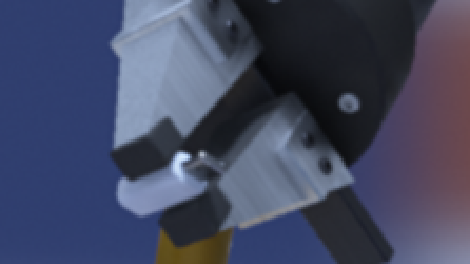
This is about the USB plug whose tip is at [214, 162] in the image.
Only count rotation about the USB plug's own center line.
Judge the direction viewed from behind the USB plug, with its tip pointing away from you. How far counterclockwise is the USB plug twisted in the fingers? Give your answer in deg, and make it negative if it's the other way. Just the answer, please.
-28
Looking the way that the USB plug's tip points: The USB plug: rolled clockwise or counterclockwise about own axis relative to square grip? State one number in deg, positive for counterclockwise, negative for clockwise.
-28
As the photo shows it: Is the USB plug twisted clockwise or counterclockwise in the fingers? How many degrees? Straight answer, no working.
Counterclockwise, 28°
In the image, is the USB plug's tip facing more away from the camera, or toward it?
Toward
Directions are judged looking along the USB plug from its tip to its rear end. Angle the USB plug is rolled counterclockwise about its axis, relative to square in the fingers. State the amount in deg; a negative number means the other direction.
+28
